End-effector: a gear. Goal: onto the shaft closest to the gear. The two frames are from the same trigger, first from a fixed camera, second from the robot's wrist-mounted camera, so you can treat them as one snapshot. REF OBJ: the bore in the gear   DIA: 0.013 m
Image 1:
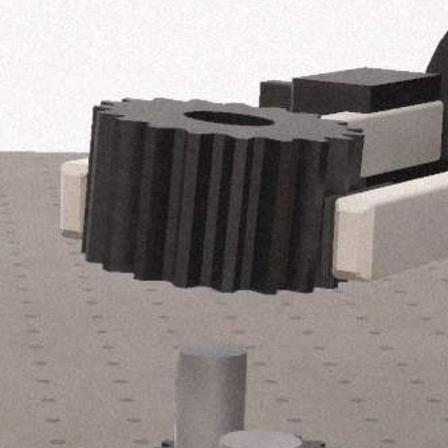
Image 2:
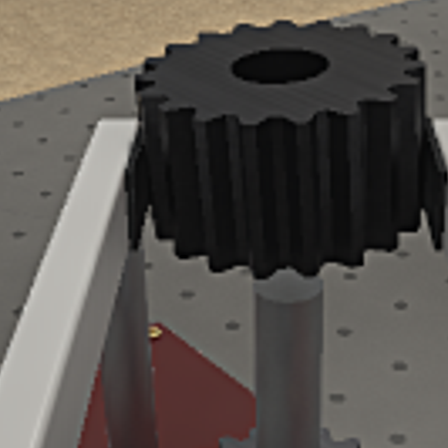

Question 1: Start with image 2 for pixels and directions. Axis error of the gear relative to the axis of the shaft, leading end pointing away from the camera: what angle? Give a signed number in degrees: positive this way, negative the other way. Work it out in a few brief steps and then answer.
If it were straight, the gear would be seen about 64° from end-on
It's seen about 62° from end-on
Its tail end leans 64 - 62 = 2° nearer to the camera, so its leading end points further from the camera
So: 2

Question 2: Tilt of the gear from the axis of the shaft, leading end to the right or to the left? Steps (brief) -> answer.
Leading end at (288, 206)
20 mm back along its center line: (280, 72)
If it were straight, that would be at (288, 70)
The difference has a component of 8.3 px to the left
At about 7.61 px/mm, that's 8.3 / 7.61 = 1.1 mm
Its tail end leans asin(1.1 / 20) = 3° that way, so its leading end points to the right
So: right

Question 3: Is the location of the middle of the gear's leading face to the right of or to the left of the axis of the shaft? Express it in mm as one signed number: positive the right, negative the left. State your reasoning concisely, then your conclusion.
Leading end at (288, 206), shaft at (288, 284)
Gap along the axis ≈ 12.4 mm
Pushed straight on, it lands at (288, 284)
Its miss has a component of 0.3 px to the left
Scale that way ≈ 6.95 px/mm
Offset = 0.3 / 6.95 = 0.0 mm
So: 0.0

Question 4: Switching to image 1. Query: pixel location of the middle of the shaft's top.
(212, 349)

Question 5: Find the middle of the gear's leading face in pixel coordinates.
(215, 264)

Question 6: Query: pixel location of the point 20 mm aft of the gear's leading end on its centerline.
(228, 125)

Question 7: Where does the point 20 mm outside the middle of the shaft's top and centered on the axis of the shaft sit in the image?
(216, 212)

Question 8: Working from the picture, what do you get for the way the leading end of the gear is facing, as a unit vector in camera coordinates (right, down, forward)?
[-0.10, 0.96, 0.27]

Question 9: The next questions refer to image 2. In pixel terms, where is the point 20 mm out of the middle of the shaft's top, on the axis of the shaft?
(288, 156)

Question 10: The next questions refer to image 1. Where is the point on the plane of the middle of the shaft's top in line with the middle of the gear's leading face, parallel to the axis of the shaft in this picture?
(212, 349)
